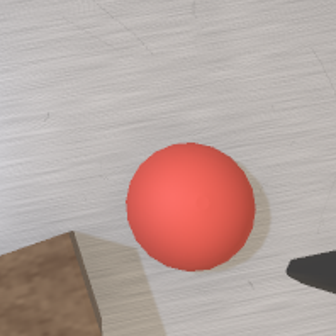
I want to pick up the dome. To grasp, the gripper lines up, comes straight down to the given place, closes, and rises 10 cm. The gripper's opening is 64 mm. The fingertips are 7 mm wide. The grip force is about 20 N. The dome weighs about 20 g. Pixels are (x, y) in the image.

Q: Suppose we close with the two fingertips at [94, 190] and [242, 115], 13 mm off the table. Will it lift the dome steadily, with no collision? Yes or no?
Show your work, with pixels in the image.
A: Way in: clear.
The fingers overlap it by 4 mm from their tips.
They meet a corner or a slope.
That's too steep for friction to hold.
Answer: No
